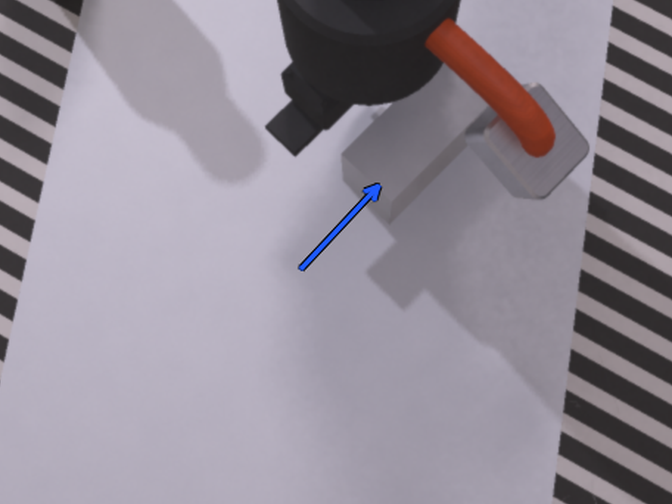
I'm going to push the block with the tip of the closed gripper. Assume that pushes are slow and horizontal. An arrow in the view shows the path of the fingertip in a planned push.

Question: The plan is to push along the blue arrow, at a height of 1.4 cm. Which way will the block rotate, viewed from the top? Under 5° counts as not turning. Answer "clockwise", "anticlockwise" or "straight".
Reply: straight
